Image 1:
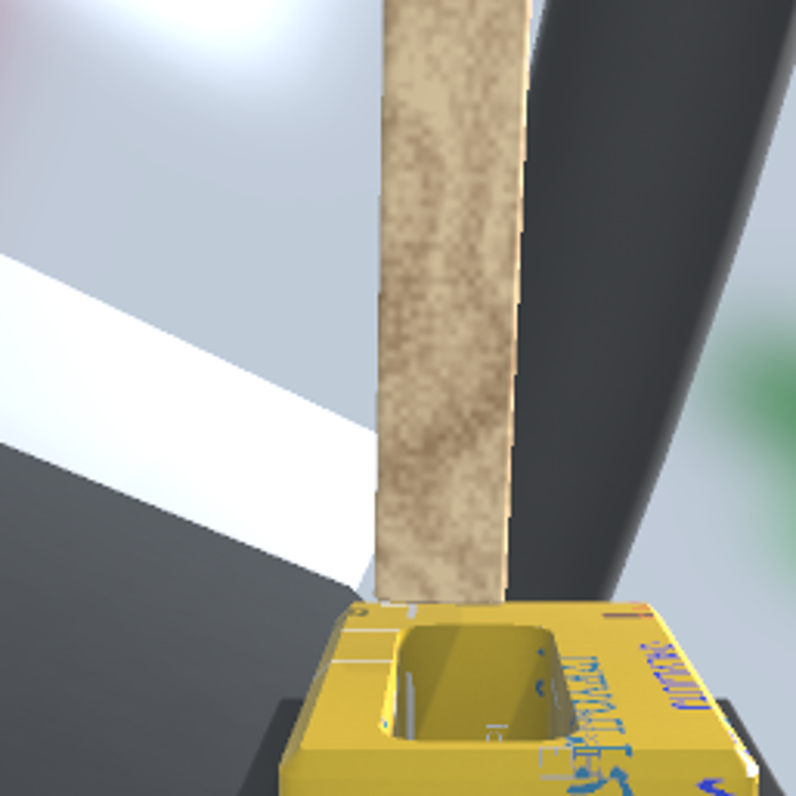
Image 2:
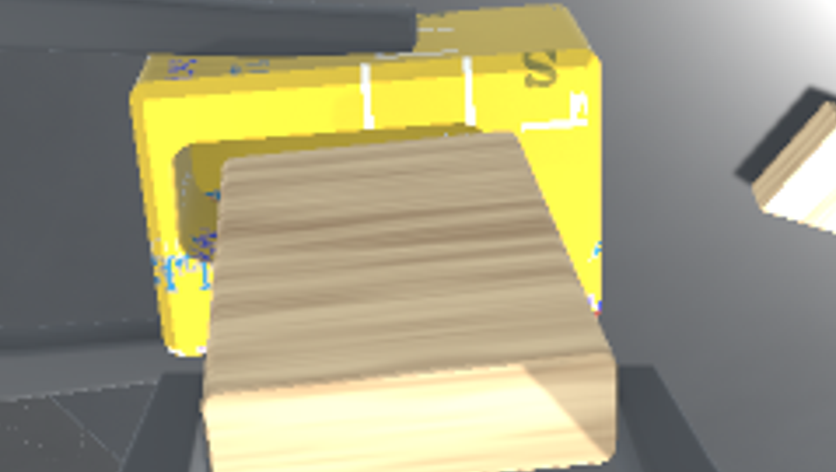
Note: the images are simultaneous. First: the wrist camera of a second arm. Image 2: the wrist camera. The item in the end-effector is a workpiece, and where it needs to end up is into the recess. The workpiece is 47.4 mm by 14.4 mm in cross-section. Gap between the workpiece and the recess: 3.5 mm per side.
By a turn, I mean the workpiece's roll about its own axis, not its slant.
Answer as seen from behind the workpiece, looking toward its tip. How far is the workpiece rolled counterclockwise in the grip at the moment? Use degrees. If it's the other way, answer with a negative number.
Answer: 4
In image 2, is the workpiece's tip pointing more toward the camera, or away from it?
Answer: away
